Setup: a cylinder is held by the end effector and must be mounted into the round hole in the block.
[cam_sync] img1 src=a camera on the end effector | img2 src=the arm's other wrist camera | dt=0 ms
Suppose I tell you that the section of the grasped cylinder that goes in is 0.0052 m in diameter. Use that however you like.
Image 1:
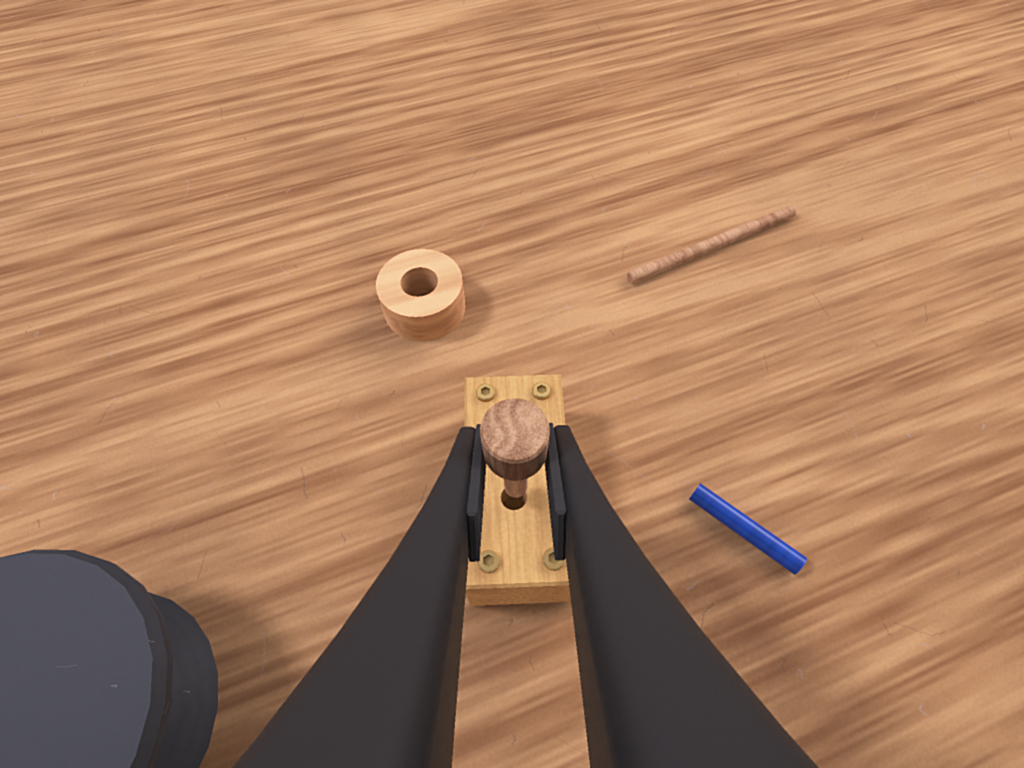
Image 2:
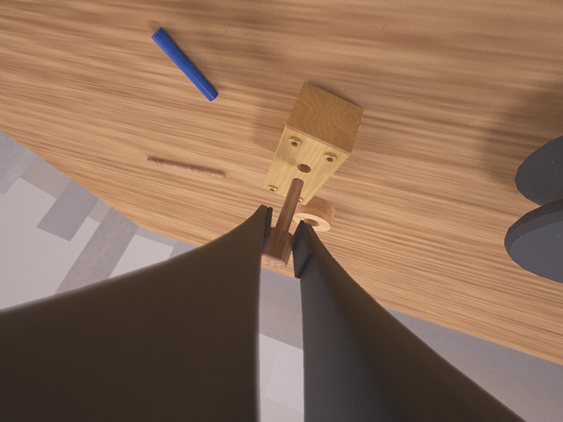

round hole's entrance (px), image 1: (513, 497)
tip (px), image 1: (515, 486)
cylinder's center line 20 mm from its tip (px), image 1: (515, 458)
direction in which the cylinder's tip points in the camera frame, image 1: [0.01, 0.43, 0.90]
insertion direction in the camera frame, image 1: [0.00, 0.49, 0.87]
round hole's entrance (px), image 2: (304, 168)
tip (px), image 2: (297, 181)
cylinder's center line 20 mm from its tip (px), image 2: (283, 223)
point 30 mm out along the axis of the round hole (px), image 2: (281, 231)
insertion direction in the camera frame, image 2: [0.32, -0.86, 0.38]
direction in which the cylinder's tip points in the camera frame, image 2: [0.30, -0.84, 0.45]
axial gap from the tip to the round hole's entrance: 7 mm
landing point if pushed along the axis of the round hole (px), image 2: (302, 168)
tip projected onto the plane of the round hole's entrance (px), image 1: (515, 496)

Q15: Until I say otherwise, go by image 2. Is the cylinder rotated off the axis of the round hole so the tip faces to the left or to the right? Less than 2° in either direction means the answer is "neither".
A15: neither

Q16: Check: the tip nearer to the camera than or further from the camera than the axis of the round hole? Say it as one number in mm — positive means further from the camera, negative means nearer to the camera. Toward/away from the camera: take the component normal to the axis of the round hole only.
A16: 0

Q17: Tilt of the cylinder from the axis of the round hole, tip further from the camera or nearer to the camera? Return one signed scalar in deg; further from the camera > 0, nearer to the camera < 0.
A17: 4

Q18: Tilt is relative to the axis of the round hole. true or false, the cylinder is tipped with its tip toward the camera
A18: false

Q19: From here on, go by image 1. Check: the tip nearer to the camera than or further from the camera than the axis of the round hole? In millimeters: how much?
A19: 0 mm
